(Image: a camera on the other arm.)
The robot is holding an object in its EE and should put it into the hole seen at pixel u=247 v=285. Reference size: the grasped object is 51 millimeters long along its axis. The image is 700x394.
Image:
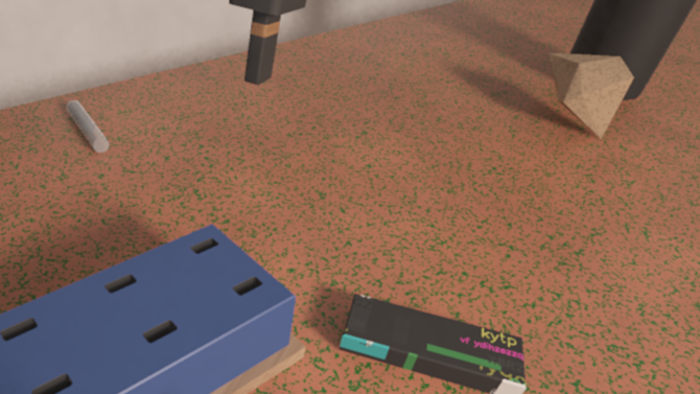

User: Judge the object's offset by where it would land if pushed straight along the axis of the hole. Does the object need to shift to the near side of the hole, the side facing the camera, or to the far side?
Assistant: near

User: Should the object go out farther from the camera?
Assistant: No

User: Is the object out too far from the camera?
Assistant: Yes

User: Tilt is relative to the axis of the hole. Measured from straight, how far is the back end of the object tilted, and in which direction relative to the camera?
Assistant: 5°, away from the camera

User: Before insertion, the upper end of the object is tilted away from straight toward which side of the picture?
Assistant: Right

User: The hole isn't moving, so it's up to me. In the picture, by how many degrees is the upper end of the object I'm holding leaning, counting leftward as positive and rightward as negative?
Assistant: -6°
